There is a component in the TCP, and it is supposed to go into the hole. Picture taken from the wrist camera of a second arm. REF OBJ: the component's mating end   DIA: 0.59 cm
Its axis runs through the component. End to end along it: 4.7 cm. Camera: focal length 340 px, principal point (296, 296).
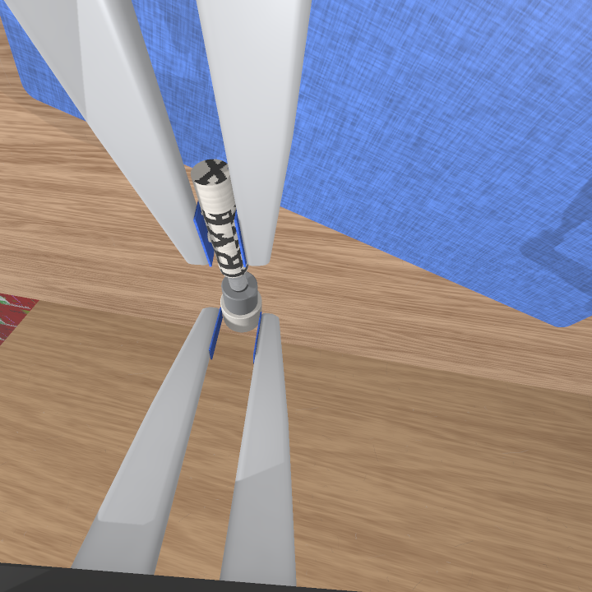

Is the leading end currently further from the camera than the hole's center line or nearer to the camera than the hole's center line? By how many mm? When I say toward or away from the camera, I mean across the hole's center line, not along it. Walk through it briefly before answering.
Leading end at (238, 284), hole at (239, 284)
Gap along the axis ≈ 2.3 mm
Pushed straight in, it lands at (238, 287)
Its miss has a component of 3.2 px nearer to the camera
Scale that way ≈ 2.39 px/mm
Offset = 3.2 / 2.39 = 1.3 mm
Answer: 1.3 mm nearer

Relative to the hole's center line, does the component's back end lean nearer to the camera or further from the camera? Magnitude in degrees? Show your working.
If it were straight, the component would be seen about 33° from end-on
It's seen about 34° from end-on
Its back end leans 34 - 33 = 1° further from the camera, so its leading end points nearer to the camera
Answer: 1° further

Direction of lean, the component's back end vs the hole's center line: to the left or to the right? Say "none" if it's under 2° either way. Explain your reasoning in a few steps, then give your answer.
Leading end at (238, 284)
30 mm back along its center line: (223, 223)
If it were straight, that would be at (232, 224)
The difference has a component of 8.4 px to the left
At about 3.75 px/mm, that's 8.4 / 3.75 = 2.2 mm
Its back end leans asin(2.2 / 30) = 4° that way, so its leading end points to the right
Answer: left
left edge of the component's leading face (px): (230, 285)
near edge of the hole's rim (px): (240, 292)
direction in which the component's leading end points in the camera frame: [-0.01, 0.52, 0.85]
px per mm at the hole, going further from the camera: 2.4
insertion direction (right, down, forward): [-0.09, 0.51, 0.86]
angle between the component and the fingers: 0°
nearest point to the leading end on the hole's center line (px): (239, 280)
